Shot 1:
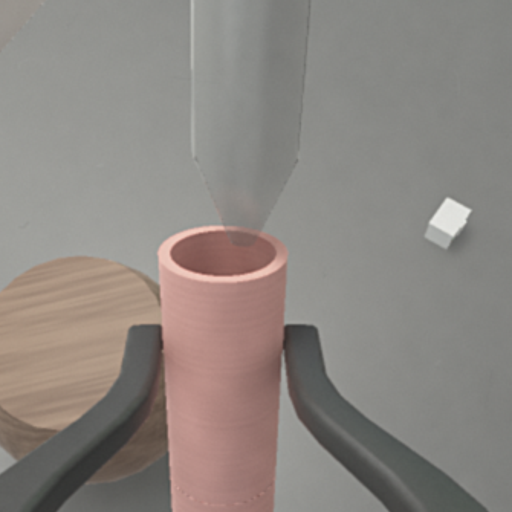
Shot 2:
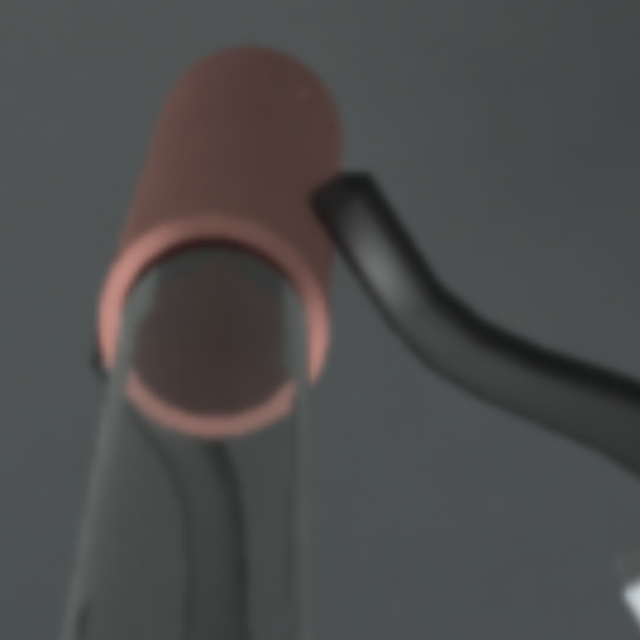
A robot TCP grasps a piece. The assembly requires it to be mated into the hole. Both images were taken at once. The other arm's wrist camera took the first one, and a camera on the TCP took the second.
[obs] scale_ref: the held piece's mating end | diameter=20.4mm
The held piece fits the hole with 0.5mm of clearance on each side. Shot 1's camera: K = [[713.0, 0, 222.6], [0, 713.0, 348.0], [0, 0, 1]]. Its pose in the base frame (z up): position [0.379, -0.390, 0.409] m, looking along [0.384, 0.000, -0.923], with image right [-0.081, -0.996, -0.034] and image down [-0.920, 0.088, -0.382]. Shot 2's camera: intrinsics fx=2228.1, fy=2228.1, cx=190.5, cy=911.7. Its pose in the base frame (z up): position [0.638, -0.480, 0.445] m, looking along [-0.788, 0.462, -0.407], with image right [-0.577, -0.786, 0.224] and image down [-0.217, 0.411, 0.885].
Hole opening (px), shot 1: (223,251)
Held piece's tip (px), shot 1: (242,241)
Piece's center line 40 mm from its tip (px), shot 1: (250,33)
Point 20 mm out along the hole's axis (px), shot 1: (223,153)
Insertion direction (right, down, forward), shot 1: [0.00, 0.84, 0.55]
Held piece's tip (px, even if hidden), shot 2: (219,278)
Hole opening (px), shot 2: (212,329)
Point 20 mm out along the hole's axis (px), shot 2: (199,398)
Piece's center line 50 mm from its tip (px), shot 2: (201,477)
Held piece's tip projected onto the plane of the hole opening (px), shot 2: (219,277)
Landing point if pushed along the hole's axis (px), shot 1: (242,242)
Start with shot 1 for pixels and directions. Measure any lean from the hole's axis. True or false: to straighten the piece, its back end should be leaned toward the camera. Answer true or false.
false
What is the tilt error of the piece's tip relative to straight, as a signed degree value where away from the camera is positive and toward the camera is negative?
+2°
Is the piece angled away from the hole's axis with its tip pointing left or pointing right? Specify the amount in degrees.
Left, 1°
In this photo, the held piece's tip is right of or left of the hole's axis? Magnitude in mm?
Right, 3.9 mm
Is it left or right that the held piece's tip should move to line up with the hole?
Left
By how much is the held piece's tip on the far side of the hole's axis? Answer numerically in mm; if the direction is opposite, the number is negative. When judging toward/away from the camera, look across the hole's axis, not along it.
4.6
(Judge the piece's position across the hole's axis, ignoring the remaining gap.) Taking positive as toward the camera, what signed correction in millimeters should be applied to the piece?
+4.6 mm
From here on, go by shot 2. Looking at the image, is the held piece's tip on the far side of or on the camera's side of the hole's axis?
Camera's side
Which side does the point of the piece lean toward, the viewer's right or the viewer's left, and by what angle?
The viewer's left, 2°
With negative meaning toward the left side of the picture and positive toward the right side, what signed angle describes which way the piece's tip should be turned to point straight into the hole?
+2°
